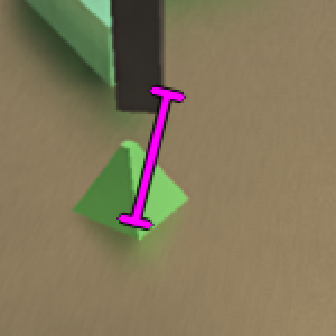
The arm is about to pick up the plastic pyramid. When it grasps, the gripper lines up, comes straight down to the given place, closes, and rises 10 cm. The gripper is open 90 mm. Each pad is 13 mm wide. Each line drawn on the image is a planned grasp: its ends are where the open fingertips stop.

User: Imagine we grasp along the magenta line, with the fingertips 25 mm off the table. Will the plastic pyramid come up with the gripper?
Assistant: No
